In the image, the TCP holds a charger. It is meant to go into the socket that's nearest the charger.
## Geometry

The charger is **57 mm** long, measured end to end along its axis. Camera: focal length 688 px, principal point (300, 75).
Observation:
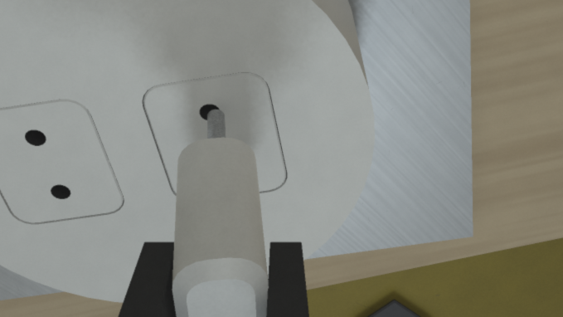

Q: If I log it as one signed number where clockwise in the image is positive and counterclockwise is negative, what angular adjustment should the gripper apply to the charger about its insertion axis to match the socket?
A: -8°
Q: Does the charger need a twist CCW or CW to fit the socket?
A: It needs an 8° twist CCW.
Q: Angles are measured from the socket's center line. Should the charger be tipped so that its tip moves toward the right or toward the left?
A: Its tip should move toward the right.
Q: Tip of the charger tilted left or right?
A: Left
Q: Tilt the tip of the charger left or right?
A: Right
